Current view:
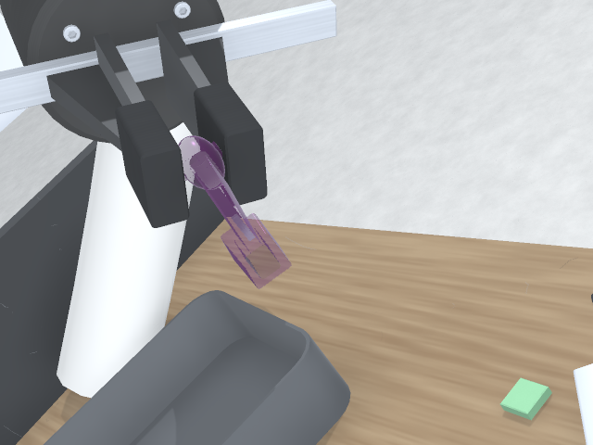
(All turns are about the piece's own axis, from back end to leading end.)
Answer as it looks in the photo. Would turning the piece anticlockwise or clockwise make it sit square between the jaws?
clockwise

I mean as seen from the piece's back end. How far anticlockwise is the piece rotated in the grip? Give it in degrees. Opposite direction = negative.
-26
